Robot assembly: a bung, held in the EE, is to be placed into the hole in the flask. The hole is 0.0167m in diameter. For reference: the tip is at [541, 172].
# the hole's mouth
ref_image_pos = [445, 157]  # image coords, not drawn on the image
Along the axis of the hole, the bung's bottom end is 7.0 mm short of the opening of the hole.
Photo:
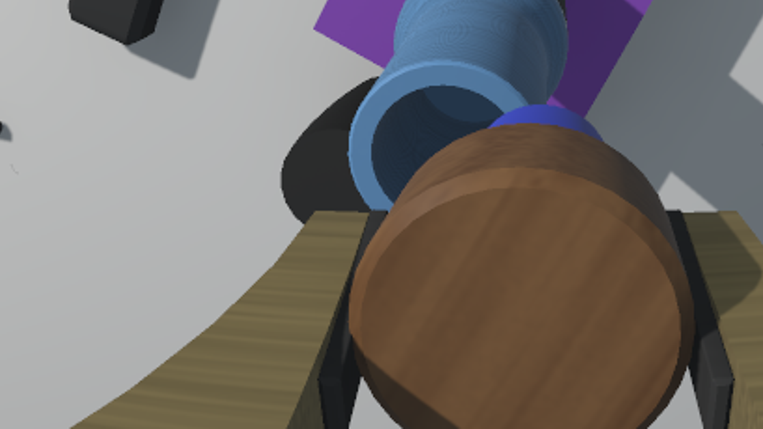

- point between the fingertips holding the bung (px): [526, 235]
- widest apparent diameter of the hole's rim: 151 px
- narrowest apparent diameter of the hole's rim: 139 px
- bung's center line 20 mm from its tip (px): [533, 234]
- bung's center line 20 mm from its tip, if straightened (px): [539, 254]
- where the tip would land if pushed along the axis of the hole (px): [541, 150]
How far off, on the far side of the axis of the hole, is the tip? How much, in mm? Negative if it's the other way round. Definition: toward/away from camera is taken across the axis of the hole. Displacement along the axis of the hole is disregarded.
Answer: -2.8
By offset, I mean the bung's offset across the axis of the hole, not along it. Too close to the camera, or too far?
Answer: Too close.
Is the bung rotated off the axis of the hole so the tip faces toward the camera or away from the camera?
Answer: away
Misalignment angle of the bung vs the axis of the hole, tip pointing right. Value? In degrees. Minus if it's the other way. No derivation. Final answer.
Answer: 2
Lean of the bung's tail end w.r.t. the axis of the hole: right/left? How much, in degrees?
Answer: 2° left
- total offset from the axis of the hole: 10.6 mm
